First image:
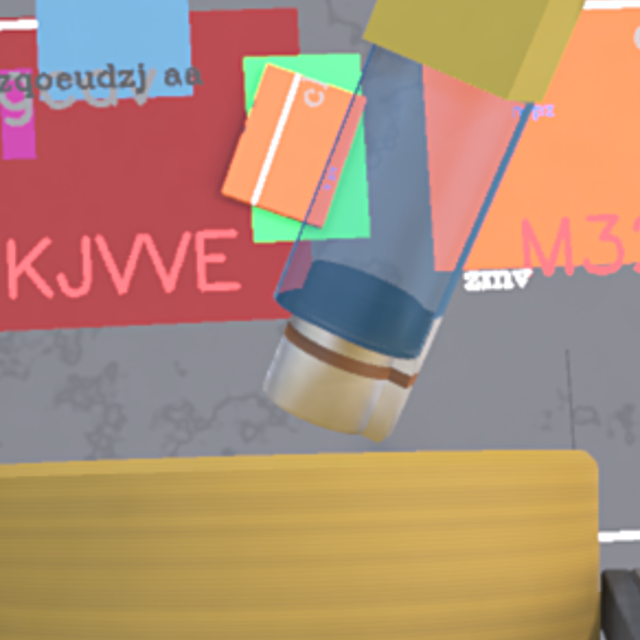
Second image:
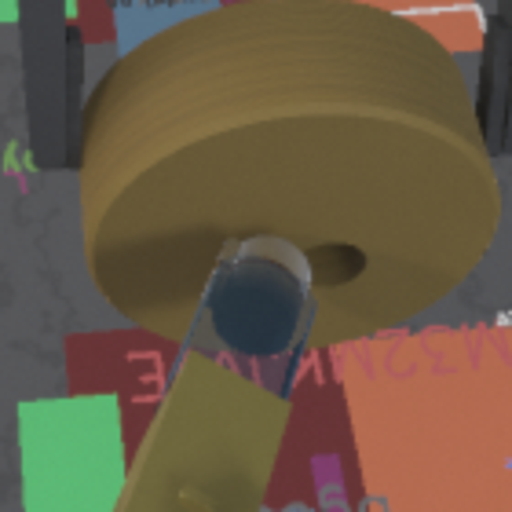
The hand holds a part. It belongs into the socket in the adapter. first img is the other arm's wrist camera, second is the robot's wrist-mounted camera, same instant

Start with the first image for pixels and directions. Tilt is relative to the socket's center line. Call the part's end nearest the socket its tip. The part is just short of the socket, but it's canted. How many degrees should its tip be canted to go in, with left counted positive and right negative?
-22.4°
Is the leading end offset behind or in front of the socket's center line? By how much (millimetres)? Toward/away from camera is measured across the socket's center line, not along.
In front, 5.6 mm
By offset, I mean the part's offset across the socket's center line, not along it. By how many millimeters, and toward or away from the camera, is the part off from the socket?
5.6 mm toward the camera.
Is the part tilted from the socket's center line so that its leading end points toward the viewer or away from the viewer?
Away
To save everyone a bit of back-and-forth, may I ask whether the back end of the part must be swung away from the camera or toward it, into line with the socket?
Away
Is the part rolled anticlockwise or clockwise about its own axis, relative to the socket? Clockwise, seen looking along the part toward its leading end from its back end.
Clockwise
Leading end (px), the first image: (316, 408)
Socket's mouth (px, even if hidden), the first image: (217, 462)
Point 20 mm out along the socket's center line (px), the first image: (210, 203)
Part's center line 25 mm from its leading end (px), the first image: (450, 84)
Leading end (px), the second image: (272, 267)
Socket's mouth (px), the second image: (328, 265)
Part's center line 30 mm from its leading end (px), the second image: (204, 452)
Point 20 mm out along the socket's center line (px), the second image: (362, 428)
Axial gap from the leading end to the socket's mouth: 3.7 mm
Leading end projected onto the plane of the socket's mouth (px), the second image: (267, 239)
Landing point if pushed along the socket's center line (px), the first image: (317, 458)
